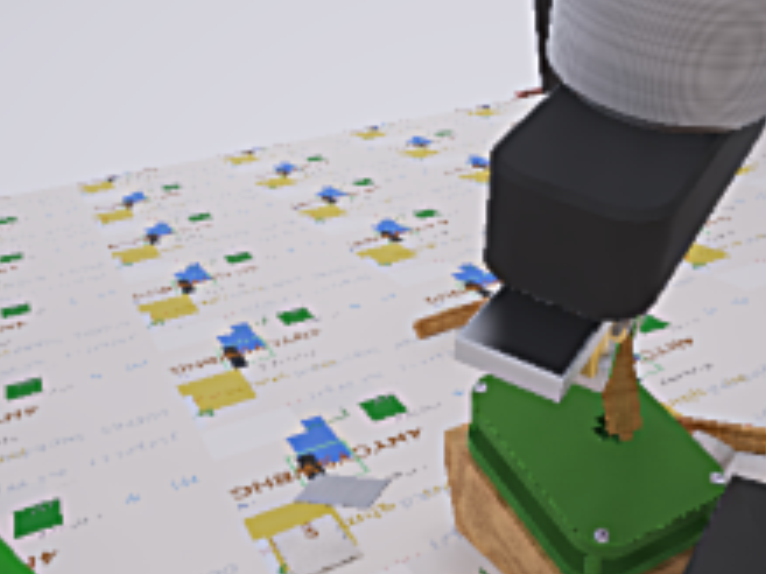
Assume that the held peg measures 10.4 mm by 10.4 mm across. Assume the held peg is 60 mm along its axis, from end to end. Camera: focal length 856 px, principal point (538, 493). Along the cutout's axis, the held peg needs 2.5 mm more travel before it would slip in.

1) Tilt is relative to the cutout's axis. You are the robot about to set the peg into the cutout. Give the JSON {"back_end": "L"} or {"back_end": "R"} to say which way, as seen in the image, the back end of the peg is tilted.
{"back_end": "L"}
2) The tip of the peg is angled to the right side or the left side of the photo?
It is angled to the right side.
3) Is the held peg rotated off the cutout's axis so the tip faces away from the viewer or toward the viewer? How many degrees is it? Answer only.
14° away
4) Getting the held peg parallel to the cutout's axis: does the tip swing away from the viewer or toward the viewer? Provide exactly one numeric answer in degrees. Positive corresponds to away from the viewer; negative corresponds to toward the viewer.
-14
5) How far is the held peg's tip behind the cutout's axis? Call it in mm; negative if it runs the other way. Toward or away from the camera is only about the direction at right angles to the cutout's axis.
-0.5
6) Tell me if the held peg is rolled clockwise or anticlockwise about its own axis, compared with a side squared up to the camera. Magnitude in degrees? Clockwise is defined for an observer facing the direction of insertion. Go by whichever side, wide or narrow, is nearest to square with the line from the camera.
Hard to tell from this view: somewhere between 27° clockwise and 8° anticlockwise. A closer look or another angle would help.
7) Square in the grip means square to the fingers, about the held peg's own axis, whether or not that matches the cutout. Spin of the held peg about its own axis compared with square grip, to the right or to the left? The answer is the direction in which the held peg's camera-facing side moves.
Right
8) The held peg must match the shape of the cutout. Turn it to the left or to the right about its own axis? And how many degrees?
Unclear from this view: probably between 22° right and 57° right. A closer look or another angle would help.
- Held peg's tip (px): (624, 426)
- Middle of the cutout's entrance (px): (613, 428)
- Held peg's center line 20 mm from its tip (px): (619, 388)
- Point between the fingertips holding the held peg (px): (602, 353)
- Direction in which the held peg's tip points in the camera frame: [0.16, 0.48, 0.86]
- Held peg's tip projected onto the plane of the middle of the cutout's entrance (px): (622, 431)
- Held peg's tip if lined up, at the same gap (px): (614, 422)
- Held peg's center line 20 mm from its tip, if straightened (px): (637, 378)
